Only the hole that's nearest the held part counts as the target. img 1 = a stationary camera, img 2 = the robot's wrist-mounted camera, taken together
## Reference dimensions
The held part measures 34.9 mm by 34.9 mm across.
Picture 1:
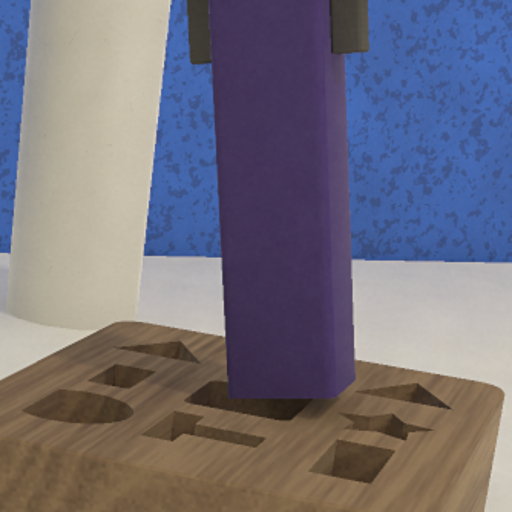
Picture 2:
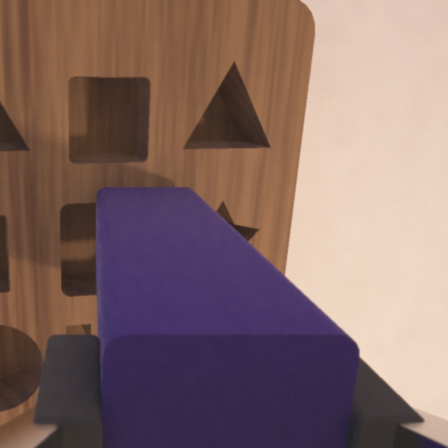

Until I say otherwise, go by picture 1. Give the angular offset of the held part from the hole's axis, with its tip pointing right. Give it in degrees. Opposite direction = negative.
10
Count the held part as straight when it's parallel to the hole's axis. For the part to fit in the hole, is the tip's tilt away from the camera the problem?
No
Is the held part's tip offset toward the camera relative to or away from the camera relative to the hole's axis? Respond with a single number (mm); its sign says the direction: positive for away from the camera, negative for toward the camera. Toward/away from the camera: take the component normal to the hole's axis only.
3.1
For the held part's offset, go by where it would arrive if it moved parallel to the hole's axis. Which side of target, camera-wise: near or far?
Far.
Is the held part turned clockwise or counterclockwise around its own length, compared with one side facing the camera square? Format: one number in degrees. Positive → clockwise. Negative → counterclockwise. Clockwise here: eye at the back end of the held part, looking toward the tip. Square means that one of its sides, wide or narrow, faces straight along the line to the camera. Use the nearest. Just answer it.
14
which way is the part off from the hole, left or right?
right
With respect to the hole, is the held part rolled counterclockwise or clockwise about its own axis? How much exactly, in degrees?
0 deg
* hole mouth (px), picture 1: (249, 400)
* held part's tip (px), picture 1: (292, 388)
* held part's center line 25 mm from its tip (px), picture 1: (289, 310)
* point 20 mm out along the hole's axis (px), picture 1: (257, 339)
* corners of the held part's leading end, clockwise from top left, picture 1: (225, 398), (254, 378), (357, 378), (334, 398)
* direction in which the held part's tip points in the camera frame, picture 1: [0.06, 0.97, 0.22]
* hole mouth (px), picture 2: (108, 249)
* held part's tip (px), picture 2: (144, 235)
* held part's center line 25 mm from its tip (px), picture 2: (151, 254)
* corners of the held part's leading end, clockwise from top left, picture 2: (96, 187), (195, 187), (190, 281), (96, 281)
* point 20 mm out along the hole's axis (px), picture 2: (120, 265)
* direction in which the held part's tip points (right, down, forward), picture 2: [-0.01, -0.32, 0.95]
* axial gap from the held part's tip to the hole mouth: 4.9 mm
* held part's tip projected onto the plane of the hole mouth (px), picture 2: (141, 232)
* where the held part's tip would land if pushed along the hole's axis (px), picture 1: (290, 403)
